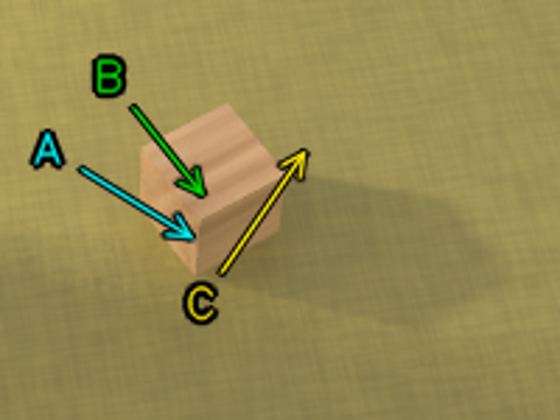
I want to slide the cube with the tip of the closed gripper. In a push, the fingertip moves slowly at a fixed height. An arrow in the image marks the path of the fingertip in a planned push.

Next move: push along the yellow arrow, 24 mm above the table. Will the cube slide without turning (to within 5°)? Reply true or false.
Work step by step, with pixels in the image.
The push goes from (221, 272) to (303, 153).
In the image, it goes mostly up.
The center of mass is at (211, 189). Projected to the push's height, it's at (212, 174).
The push's line passes right of the center of mass.
Pushing up, right of the center of mass, turns it counterclockwise.
Answer: false
